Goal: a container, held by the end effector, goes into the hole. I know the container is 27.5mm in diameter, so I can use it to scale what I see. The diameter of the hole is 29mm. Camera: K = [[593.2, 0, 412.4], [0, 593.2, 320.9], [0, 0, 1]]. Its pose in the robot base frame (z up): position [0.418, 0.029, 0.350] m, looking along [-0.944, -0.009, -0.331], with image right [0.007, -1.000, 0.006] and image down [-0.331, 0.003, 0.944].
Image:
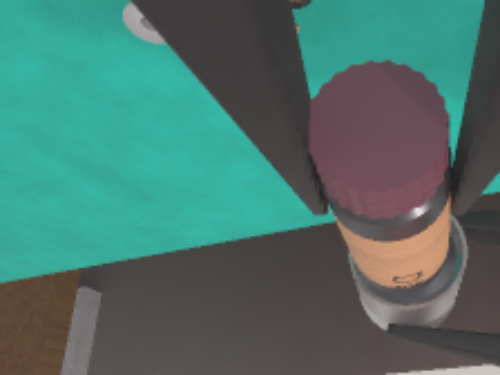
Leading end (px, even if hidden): [401, 249]
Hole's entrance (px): [408, 251]
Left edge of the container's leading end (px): [361, 251]
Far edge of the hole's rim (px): [407, 205]
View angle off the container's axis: 19°
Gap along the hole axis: 3.0 mm
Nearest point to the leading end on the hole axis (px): [408, 248]
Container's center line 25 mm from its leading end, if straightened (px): [400, 217]
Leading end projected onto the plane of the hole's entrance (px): [401, 253]
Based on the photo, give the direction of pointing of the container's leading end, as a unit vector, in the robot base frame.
[-0.99, -0.05, -0.13]
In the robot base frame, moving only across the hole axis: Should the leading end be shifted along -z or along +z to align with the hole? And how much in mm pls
0.5 mm -z
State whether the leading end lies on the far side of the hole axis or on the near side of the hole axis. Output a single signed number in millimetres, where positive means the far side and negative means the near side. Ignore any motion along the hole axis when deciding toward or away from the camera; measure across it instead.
-0.5
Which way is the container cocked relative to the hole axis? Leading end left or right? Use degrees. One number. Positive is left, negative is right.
-3
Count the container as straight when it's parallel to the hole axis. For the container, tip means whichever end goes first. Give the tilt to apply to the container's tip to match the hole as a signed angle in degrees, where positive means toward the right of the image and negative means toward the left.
-3°
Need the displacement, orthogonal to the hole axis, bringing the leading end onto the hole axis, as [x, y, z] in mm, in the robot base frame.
[0.1, -2.0, -0.5]
